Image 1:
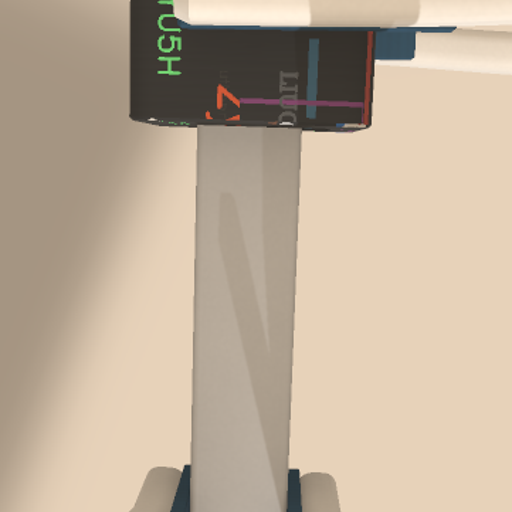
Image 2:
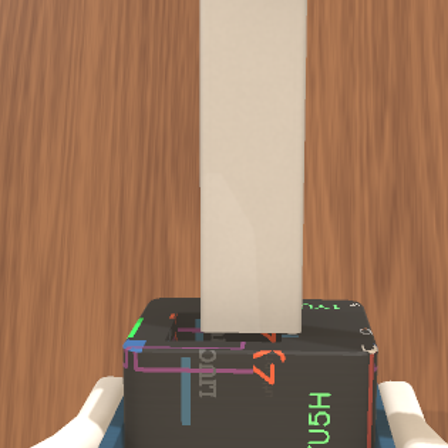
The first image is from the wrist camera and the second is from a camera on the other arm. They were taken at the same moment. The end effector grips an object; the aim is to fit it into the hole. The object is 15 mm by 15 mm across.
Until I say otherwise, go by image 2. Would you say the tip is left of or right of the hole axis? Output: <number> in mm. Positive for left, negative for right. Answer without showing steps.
-4.0
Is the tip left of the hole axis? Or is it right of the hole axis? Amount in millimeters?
Right, 4.0 mm
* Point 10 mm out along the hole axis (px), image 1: [272, 194]
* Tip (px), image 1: [250, 127]
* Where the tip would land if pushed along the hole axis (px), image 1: [250, 126]
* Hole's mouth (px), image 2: [226, 326]
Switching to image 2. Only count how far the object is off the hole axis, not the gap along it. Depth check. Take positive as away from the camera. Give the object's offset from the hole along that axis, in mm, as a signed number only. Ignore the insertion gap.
+3.3
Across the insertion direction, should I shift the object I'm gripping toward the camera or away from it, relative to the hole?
I should shift it toward the camera.
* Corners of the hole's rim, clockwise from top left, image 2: [177, 312], [281, 314], [281, 342], [164, 340]
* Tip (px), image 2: [252, 320]
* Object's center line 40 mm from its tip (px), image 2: [254, 57]
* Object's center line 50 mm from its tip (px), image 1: [241, 448]
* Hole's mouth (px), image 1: [274, 128]
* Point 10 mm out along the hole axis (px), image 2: [226, 262]
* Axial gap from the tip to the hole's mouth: 0.1 mm
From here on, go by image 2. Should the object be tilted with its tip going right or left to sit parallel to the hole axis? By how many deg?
0°
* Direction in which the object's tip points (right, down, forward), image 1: [0.03, -0.98, -0.19]
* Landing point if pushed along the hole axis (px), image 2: [252, 321]
